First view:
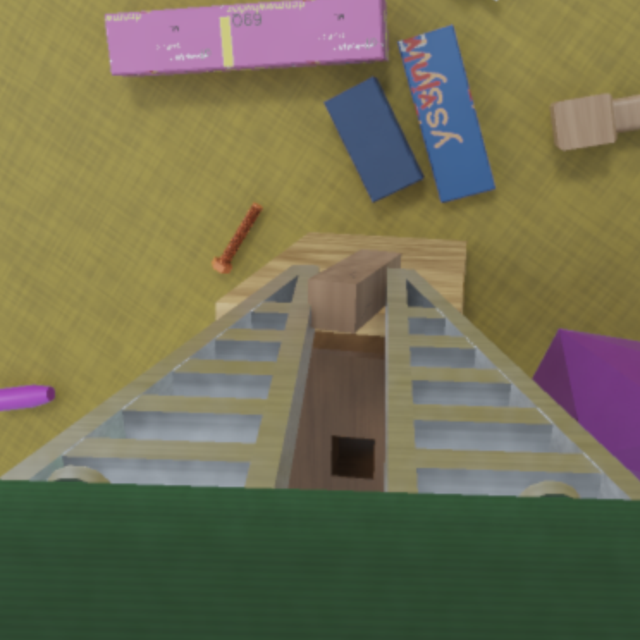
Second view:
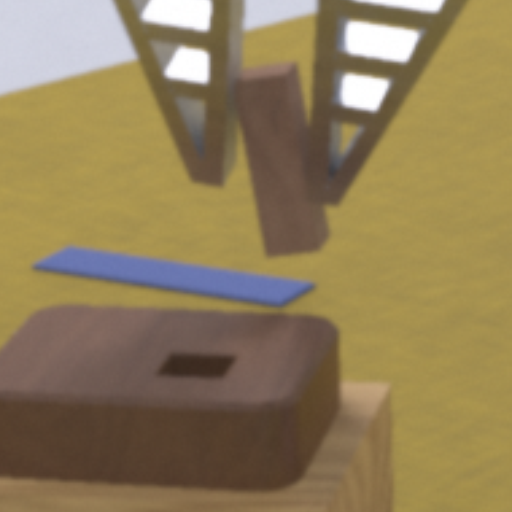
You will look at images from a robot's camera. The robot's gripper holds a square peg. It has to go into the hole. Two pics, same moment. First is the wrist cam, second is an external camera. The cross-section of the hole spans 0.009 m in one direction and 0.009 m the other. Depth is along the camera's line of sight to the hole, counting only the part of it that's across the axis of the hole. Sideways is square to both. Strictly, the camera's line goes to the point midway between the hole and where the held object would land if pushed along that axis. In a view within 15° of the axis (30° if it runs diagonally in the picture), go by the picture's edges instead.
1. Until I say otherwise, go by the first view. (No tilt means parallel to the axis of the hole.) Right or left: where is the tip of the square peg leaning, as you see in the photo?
right

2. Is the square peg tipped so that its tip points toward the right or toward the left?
Its tip points toward the right.

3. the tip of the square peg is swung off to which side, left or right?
right

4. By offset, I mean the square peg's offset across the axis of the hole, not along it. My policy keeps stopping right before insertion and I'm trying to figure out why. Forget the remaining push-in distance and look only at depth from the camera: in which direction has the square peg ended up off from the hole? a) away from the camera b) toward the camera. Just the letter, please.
b

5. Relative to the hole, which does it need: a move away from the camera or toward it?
away

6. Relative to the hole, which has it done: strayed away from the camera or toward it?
toward
